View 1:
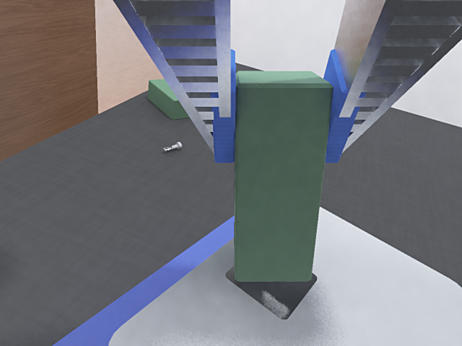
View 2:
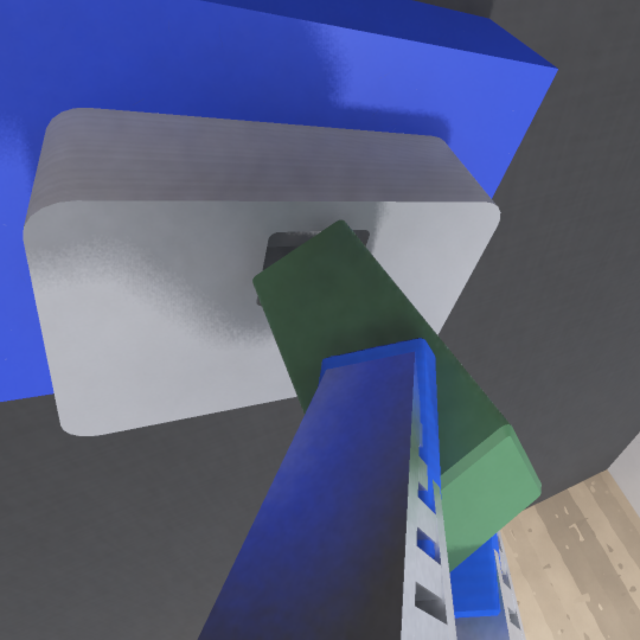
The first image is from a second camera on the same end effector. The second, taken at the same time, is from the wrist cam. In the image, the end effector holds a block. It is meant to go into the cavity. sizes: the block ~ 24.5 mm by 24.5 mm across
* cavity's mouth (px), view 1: (272, 276)
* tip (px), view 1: (269, 259)
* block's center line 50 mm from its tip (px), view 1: (277, 118)
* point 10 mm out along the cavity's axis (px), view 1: (279, 256)
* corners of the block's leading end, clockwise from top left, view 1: (236, 240), (296, 240), (308, 281), (237, 281)
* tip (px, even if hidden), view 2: (321, 279)
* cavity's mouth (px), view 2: (313, 268)
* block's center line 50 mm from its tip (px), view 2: (423, 449)
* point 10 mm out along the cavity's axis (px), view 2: (323, 298)
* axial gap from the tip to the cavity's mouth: 6.7 mm
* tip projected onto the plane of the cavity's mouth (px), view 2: (313, 260)
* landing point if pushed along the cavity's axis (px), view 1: (265, 272)

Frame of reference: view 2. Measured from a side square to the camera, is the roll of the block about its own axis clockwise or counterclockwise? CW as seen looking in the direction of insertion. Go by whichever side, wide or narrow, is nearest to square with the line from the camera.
counterclockwise

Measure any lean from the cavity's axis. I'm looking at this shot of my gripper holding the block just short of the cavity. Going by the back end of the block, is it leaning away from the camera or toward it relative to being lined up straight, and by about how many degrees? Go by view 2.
Toward the camera, 12°

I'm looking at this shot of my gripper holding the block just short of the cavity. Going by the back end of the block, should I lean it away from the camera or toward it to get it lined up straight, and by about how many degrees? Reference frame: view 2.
Away from the camera, 12°

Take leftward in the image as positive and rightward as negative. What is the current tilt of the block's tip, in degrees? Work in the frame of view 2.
7°

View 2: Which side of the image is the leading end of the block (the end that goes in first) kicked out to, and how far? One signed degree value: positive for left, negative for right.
7°

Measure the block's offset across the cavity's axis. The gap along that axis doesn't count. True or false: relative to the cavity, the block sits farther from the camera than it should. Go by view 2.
False

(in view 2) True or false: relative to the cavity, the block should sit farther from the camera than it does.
True

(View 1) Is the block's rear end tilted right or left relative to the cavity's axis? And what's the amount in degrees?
left, 13°
